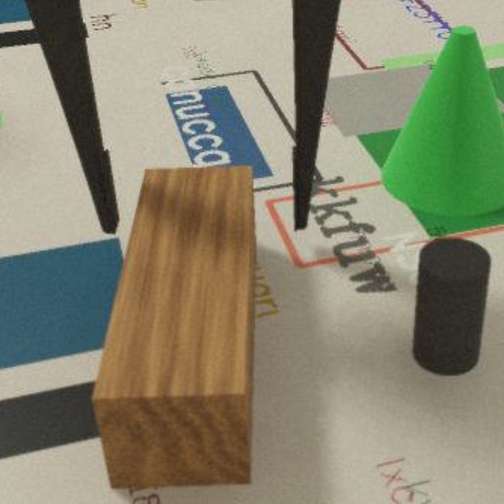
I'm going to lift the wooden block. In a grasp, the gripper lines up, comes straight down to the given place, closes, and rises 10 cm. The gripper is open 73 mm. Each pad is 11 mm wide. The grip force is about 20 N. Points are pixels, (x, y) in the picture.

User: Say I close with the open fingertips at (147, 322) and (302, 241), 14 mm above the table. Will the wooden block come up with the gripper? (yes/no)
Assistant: no
